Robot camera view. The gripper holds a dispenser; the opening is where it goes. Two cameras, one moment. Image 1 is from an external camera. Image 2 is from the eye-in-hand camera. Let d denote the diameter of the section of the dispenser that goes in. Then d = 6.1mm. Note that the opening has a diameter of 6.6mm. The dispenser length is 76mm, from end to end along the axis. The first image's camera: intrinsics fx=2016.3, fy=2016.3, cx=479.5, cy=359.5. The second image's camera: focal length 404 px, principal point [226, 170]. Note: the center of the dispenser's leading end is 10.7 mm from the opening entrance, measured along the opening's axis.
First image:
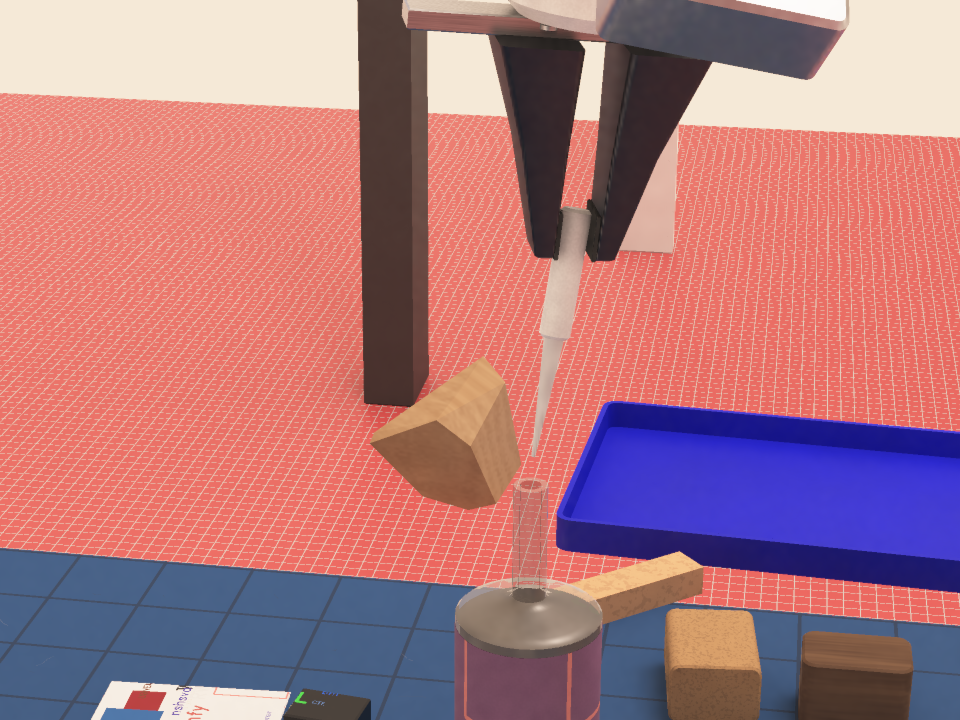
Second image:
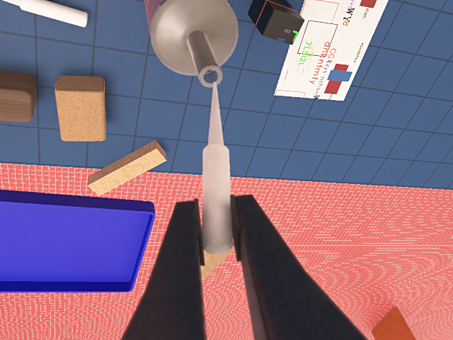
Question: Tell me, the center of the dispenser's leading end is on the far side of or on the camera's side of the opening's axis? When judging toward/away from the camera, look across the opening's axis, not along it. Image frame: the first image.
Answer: Camera's side
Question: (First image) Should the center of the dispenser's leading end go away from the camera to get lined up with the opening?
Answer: Yes
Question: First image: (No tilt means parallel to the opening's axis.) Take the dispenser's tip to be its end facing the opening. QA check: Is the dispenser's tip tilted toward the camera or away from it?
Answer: The tip is tilted 12° toward the camera.
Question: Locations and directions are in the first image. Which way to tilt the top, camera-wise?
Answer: Toward the camera.
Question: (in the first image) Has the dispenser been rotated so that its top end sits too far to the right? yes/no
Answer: yes
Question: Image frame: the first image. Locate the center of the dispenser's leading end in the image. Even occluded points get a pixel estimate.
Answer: [533, 456]
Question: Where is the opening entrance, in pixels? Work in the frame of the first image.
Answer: [530, 484]
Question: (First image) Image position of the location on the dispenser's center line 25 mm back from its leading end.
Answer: [547, 376]
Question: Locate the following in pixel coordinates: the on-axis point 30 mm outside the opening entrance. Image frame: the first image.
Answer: [532, 394]
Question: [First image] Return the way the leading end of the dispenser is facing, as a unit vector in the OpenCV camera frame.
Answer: [-0.16, 0.97, 0.17]
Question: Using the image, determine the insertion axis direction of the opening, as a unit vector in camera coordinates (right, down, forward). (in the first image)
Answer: [-0.01, 0.93, 0.37]
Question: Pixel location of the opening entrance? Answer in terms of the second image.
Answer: [210, 76]
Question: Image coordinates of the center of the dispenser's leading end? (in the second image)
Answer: [214, 83]
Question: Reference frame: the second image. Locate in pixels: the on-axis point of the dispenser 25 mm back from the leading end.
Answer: [215, 126]
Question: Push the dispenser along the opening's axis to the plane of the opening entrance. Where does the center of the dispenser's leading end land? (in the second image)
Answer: [210, 70]
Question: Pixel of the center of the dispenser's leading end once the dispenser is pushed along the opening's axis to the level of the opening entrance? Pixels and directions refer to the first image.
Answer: [532, 488]
